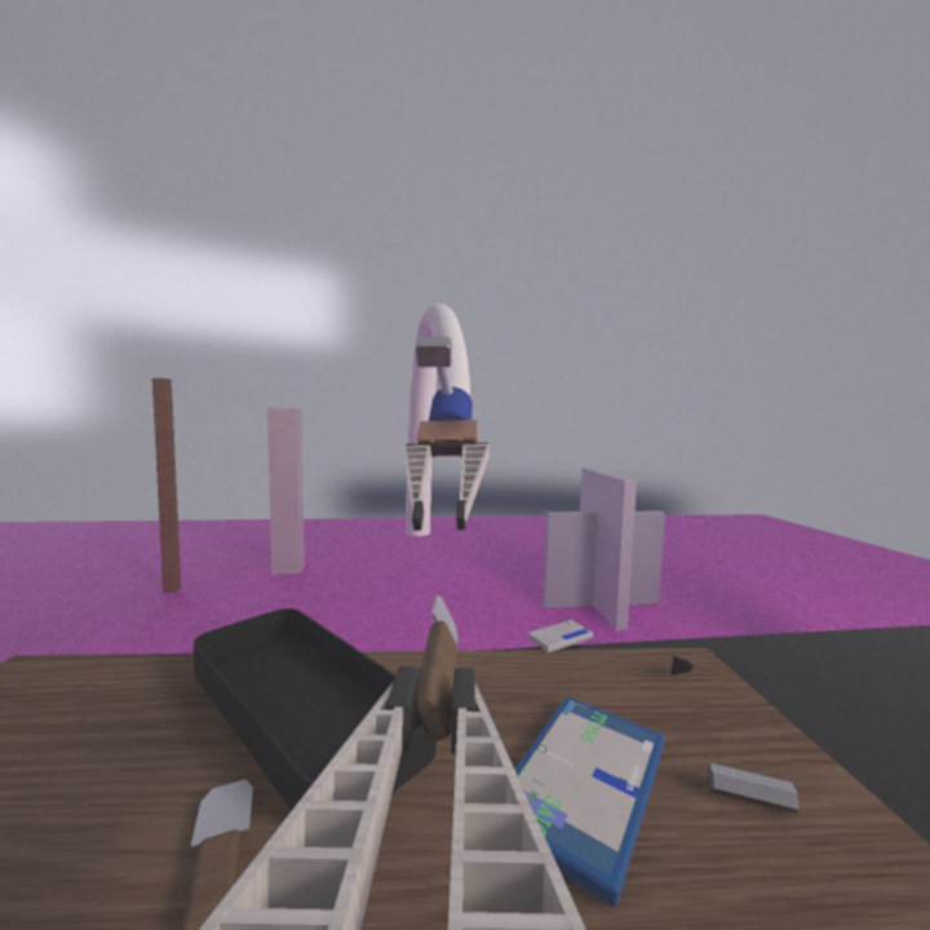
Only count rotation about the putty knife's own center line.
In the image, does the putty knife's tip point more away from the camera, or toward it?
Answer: away
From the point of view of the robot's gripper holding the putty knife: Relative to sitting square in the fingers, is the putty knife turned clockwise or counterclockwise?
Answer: counterclockwise
